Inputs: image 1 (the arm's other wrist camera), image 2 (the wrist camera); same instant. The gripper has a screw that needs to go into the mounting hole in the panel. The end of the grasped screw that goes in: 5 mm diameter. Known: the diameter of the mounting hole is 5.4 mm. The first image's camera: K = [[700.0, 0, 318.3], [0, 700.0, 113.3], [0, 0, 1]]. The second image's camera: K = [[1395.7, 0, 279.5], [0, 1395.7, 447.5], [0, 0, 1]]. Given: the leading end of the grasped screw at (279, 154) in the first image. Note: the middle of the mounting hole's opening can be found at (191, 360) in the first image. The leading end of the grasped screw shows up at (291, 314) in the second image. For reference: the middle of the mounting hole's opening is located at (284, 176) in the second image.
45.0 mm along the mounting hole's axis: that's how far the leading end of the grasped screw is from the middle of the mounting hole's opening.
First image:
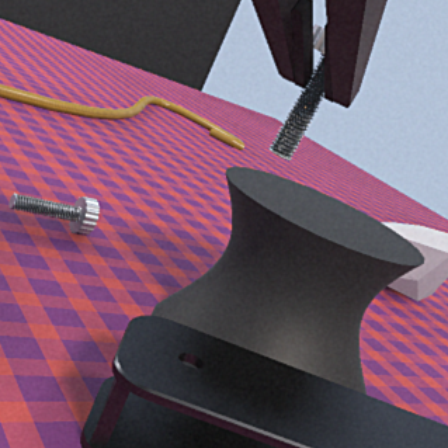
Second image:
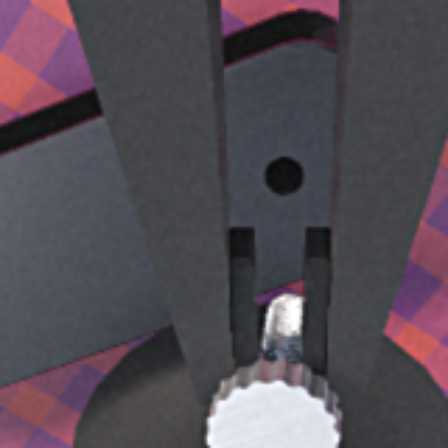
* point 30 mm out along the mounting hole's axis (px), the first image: (252, 224)
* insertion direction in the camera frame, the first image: [-0.41, 0.91, 0.06]
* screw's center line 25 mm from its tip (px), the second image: (272, 437)
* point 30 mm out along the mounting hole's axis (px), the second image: (287, 270)
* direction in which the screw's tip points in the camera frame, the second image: [0.07, -0.52, 0.85]
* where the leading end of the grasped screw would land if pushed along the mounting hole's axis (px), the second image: (285, 163)
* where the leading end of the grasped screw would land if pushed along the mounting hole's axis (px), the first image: (186, 362)
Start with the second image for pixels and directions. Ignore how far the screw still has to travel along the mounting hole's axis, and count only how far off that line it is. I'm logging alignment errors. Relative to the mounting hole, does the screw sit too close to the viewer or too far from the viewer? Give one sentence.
It sits too close to the viewer.
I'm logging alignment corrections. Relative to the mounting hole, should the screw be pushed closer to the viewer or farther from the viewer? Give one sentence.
It should be pushed farther from the viewer.
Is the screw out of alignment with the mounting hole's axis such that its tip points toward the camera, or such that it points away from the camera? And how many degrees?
0 degrees
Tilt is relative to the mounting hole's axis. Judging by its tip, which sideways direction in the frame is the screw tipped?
Right
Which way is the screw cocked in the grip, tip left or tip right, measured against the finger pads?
right
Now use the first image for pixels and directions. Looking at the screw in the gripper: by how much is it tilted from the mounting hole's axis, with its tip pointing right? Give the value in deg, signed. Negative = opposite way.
-5
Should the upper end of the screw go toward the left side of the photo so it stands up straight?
Yes
